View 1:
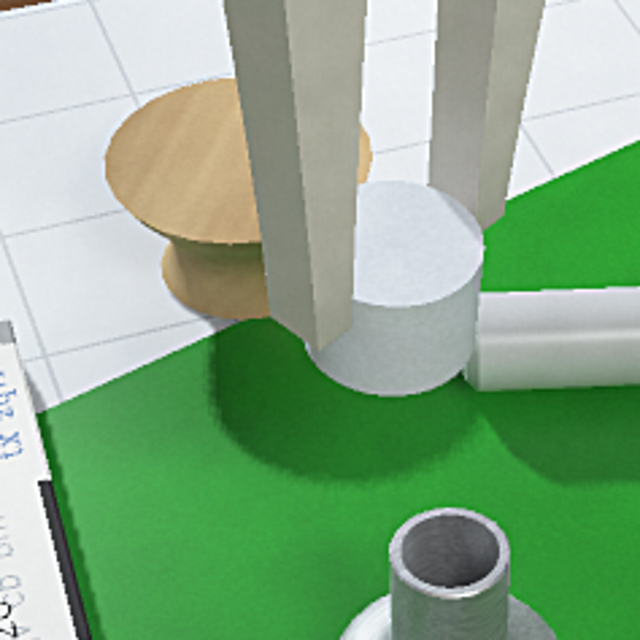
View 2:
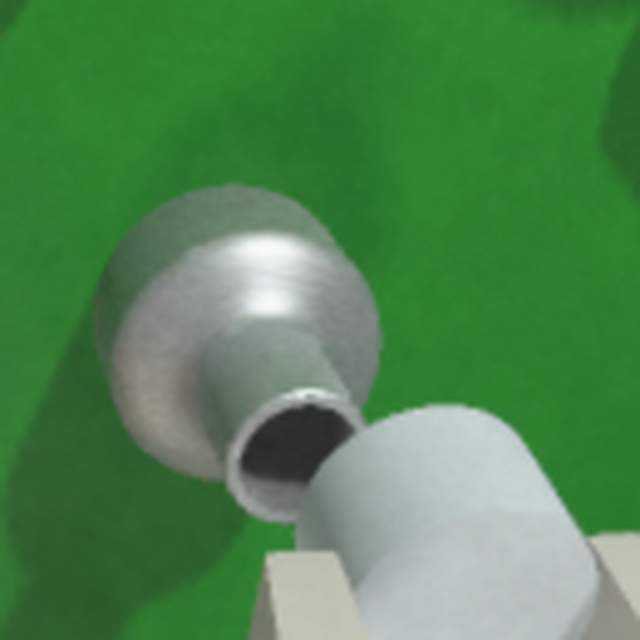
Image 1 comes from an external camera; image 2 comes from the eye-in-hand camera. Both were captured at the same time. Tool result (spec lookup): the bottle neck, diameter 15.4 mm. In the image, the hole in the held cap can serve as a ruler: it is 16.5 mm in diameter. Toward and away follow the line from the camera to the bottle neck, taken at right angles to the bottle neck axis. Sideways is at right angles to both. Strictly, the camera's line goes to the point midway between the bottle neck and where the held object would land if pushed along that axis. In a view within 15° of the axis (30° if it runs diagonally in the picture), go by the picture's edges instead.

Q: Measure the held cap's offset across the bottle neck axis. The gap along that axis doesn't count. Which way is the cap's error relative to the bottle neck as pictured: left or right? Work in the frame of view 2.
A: Right
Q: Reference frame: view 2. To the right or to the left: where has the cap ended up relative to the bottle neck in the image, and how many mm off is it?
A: To the right, 7 mm
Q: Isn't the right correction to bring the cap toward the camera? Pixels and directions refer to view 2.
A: No
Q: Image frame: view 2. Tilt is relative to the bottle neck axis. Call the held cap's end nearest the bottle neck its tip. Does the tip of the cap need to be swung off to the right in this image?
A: No.
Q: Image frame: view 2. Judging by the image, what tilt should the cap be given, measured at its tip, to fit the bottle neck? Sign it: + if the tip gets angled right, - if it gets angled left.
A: -3°
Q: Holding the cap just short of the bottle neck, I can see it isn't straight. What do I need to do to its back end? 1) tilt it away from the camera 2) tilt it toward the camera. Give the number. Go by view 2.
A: 2
